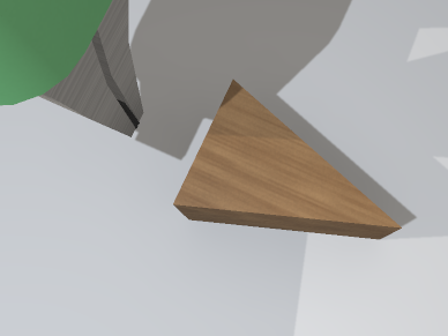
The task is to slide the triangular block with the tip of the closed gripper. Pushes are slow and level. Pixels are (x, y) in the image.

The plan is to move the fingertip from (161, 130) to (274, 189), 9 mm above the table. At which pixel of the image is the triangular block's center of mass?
(268, 181)

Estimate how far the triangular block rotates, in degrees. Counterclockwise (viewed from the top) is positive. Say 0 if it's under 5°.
0
